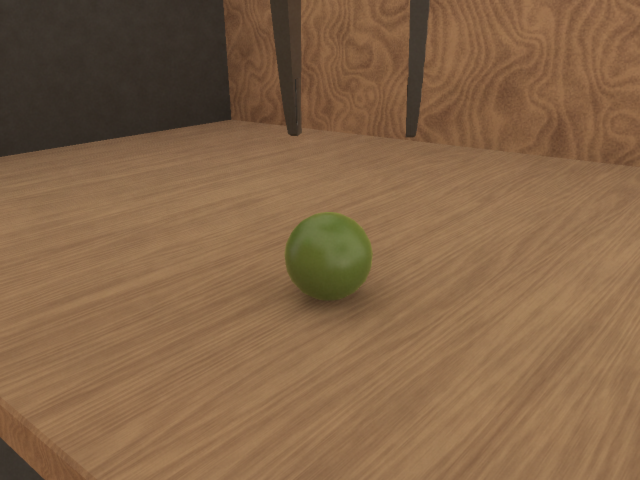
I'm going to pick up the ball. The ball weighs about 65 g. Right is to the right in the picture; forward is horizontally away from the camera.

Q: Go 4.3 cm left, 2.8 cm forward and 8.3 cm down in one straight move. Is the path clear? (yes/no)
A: no
